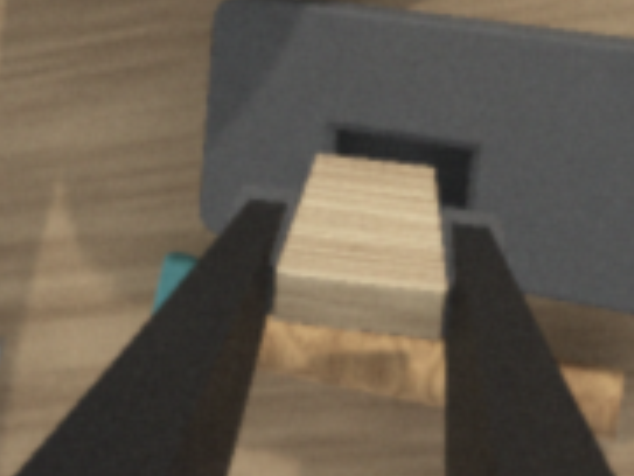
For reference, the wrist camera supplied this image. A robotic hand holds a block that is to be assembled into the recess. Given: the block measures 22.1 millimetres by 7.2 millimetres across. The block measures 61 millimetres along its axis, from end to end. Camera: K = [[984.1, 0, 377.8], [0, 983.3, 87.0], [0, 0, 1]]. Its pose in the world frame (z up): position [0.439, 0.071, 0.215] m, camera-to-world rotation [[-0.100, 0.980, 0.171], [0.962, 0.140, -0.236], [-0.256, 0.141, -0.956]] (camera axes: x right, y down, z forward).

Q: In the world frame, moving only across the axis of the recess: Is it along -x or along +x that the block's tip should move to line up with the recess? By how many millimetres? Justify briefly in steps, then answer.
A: Move right ≈ 0.0 mm, along [-0.10, 0.99, 0.00]
Move down in the image ≈ 3.7 mm, along [0.99, 0.10, 0.00]
x: 0.0 × -0.1 + 3.7 × 0.99 = 3.7 mm
Answer: 3.7 mm +x
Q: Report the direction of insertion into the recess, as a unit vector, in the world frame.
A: [0.00, 0.00, -1.00]
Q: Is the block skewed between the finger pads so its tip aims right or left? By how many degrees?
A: 0°
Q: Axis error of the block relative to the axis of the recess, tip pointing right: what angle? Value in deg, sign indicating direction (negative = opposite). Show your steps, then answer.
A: Tip at (373, 178)
50 mm back along its center line: (362, 274)
If it were straight, that would be at (281, 259)
The difference has a component of 77.7 px right
At about 6.77 px/mm, that's 77.7 / 6.77 = 11.5 mm
Its back end leans asin(11.5 / 50) = 13° that way, so its tip points left
Answer: -13
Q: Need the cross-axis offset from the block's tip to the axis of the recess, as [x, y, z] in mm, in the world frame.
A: [3.7, 0.4, 0.0]
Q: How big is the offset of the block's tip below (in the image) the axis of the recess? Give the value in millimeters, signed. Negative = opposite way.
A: -3.7
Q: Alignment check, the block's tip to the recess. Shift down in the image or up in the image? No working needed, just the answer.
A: Down
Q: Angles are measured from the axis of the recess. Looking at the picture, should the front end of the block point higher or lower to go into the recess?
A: lower
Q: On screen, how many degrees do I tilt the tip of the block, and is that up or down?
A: 2°, down
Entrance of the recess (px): (397, 174)
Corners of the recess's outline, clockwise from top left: (333, 130), (471, 151), (462, 220), (327, 196)
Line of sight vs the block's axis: 16°
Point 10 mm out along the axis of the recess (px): (385, 186)
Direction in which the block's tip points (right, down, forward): [0.03, -0.18, 0.98]
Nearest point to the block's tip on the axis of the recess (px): (373, 197)
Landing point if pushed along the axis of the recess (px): (397, 157)
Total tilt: 13°
